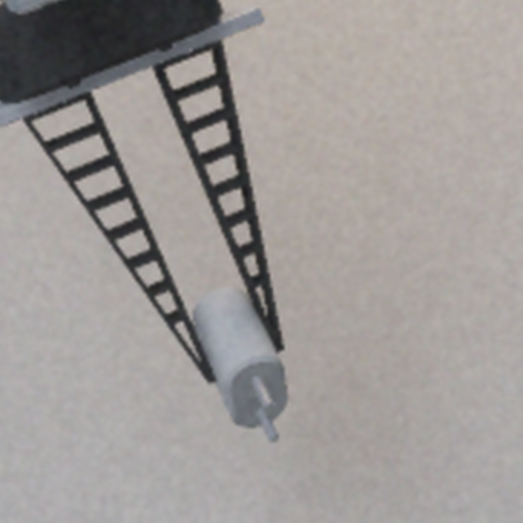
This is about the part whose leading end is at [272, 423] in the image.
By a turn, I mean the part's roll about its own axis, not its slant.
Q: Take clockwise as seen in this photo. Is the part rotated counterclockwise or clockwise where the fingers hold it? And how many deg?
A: 6° clockwise
